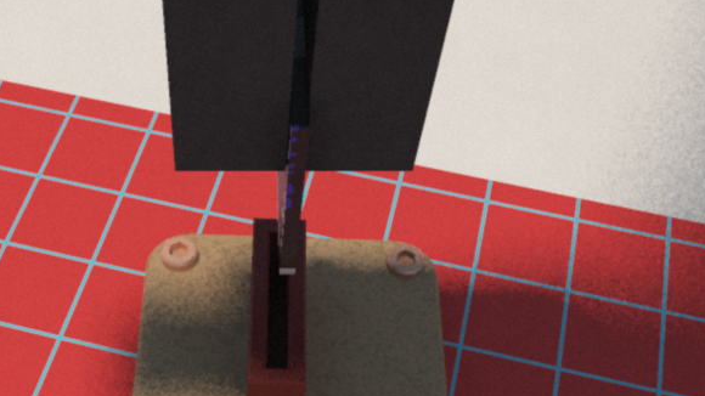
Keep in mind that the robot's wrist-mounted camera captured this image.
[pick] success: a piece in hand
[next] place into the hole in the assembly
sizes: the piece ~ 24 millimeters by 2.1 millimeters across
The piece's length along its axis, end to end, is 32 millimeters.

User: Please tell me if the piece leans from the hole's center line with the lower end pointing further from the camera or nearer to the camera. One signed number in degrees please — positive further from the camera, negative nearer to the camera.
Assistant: 5
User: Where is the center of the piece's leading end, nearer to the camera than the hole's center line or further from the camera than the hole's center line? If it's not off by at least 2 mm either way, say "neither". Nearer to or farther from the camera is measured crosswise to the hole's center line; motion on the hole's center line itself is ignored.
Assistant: further
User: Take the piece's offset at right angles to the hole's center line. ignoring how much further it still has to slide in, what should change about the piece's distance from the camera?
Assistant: make it closer
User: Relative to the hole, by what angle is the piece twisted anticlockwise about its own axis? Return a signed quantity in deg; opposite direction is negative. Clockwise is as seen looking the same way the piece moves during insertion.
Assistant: 2
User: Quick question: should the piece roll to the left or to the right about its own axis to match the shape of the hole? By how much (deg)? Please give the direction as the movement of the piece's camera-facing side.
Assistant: left, 2°
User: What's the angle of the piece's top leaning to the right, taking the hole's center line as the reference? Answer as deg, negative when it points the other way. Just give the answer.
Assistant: 1
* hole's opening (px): [278, 295]
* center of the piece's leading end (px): [284, 201]
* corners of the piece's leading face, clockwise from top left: [275, 134], [290, 134], [294, 274], [279, 274]
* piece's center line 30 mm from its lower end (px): [296, 58]
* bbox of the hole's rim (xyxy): [266, 229, 289, 367]
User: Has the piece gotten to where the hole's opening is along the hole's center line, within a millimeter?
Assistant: no
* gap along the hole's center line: 16 mm
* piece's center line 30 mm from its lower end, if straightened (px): [295, 42]
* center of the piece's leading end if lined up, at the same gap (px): [282, 228]
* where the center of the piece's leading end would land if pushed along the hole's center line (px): [280, 269]
